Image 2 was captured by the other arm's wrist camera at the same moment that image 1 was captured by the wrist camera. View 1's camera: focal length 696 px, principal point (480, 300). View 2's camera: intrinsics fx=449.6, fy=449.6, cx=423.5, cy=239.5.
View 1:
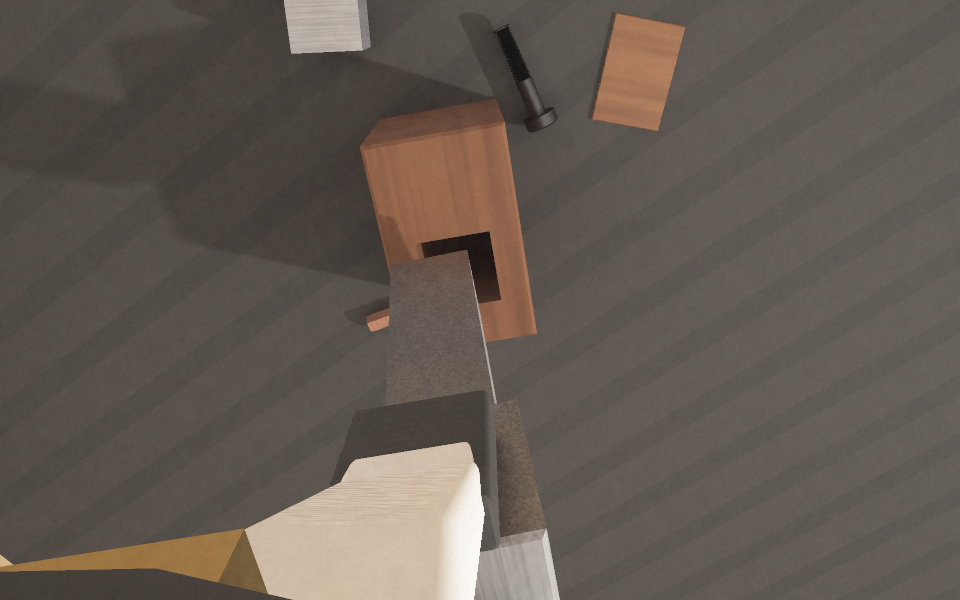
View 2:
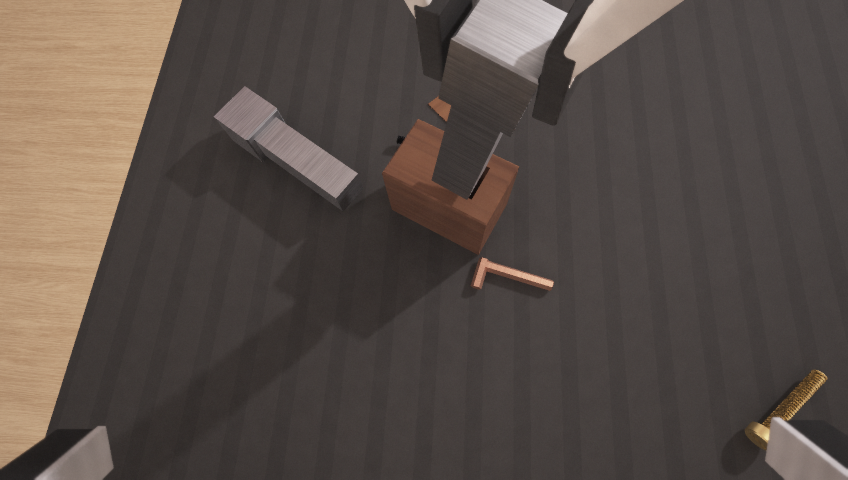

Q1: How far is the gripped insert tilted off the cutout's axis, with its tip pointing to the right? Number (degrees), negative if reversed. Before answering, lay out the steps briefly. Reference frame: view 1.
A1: Tip at (436, 290)
30 mm back along its center line: (441, 348)
If it were straight, that would be at (433, 335)
The difference has a component of 9.0 px to the right
At about 4.02 px/mm, that's 9.0 / 4.02 = 2.2 mm
Its rear end leans asin(2.2 / 30) = 4° that way, so its tip points to the left
=> -4
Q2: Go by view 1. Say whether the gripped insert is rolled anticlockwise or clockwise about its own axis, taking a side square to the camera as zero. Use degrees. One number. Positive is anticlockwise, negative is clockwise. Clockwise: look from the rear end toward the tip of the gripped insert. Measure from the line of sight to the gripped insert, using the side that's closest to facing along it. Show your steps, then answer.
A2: Across its tip, its midline runs from (399, 297) to (473, 283)
Square to the camera, that would run from (399, 293) to (474, 287)
So it's rolled about 8° anticlockwise
=> 8
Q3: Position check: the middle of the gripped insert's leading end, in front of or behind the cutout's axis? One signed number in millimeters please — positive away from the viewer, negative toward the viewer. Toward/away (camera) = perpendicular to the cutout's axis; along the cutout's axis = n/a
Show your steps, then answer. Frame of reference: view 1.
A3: View 1: tip at (436, 290), cutout at (459, 272)
View 2: tip at (458, 174), cutout at (463, 175)
Let g be the gap along the axis, d the offset away from view 1's camera, and s the offset to the right in view 1
s ≈ -6.3 mm
In view 1 it looks 5.2 mm out along the axis: 0.35 g + 0.94 d + 0.04 s = 5.2
In view 2 it looks 0.2 mm out along the axis: 0.46 g - 0.53 d + 0.71 s = 0.2
Solving: g = 11.8 mm, d = 1.4 mm
=> 1.4
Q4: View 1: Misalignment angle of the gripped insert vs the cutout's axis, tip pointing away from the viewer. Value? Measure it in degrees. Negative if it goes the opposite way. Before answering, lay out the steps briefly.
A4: If it were straight, the gripped insert would be seen about 22° from end-on
It's seen about 29° from end-on
Its rear end leans 29 - 22 = 7° away from the viewer, so its tip points toward the viewer
=> -7
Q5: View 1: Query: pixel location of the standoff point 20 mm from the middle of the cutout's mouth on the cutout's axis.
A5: (458, 297)
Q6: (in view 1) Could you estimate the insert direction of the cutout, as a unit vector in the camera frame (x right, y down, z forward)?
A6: [-0.03, -0.39, 0.92]
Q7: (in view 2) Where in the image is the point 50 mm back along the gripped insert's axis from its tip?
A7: (478, 123)
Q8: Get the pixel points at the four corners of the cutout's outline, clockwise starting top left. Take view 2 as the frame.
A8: (455, 151), (490, 168), (471, 199), (436, 182)
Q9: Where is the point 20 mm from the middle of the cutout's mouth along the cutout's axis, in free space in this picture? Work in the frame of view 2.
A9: (464, 157)
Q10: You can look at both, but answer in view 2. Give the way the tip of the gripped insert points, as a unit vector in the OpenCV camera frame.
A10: [-0.10, 0.30, 0.95]
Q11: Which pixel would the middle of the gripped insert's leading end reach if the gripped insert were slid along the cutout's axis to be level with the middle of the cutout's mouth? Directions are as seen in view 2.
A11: (457, 184)
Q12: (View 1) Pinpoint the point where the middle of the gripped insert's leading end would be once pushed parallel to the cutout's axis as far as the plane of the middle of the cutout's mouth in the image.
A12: (438, 275)
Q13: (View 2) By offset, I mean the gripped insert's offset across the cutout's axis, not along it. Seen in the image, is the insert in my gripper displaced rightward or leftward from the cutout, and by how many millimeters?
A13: Leftward, 2.6 mm
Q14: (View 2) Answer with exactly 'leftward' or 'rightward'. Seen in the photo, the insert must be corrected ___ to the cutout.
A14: rightward
